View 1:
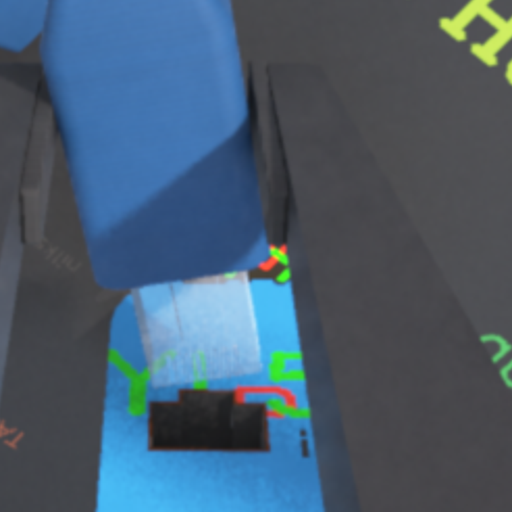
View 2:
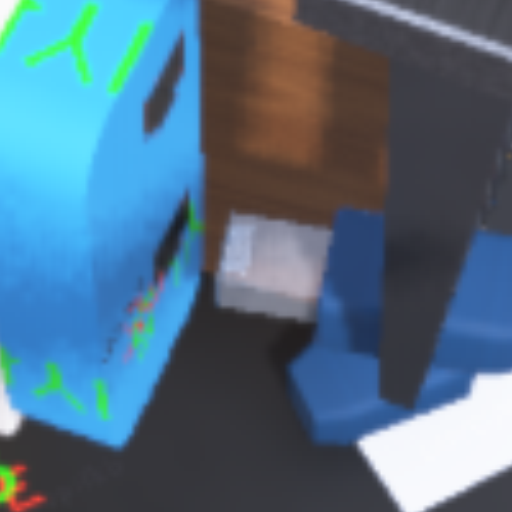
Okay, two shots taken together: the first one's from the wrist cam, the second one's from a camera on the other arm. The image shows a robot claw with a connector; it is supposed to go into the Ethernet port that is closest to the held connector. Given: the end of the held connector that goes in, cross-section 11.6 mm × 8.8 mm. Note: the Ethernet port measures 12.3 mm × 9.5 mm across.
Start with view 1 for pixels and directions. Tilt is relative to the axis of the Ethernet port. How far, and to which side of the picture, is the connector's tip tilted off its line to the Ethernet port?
10.4° to the right
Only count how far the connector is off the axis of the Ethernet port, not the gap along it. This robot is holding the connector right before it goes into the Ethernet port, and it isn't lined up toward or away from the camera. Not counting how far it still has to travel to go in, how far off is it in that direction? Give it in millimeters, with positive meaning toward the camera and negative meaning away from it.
-1.2 mm
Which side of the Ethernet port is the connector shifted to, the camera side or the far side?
The far side, 1.2 mm.
